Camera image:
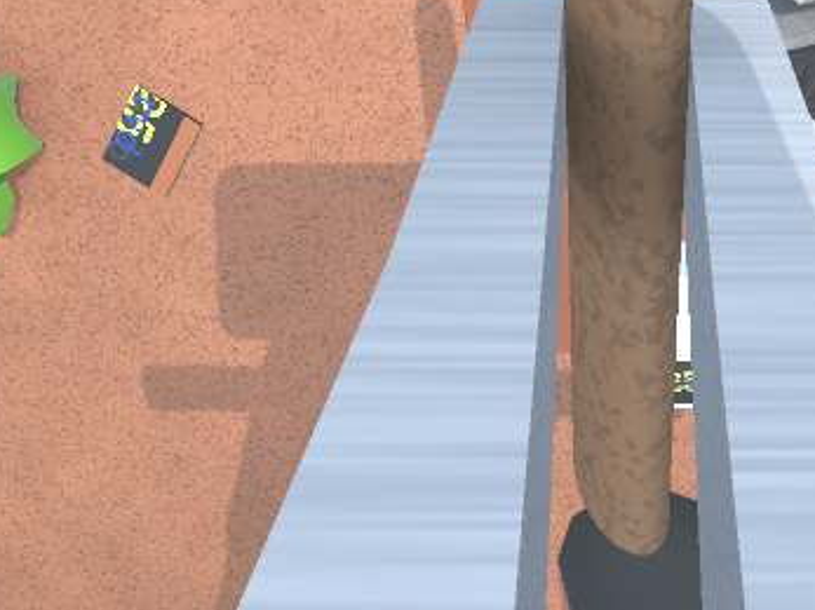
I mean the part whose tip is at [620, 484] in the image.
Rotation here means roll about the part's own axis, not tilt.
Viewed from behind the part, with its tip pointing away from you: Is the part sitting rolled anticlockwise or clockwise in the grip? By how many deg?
Anticlockwise, 17°
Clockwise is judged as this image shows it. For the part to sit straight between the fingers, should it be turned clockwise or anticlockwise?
Clockwise
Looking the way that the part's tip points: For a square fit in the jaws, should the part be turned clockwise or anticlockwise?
Clockwise
